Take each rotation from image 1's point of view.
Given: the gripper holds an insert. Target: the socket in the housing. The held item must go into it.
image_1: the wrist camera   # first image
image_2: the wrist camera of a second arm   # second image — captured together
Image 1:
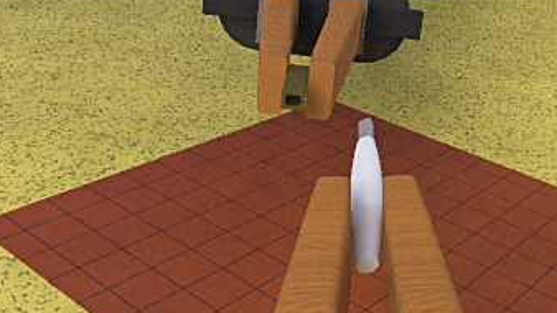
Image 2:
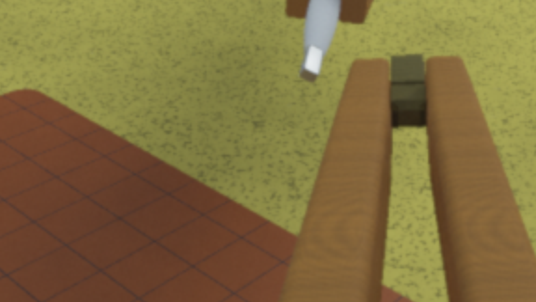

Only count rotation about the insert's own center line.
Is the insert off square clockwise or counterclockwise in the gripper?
Counterclockwise
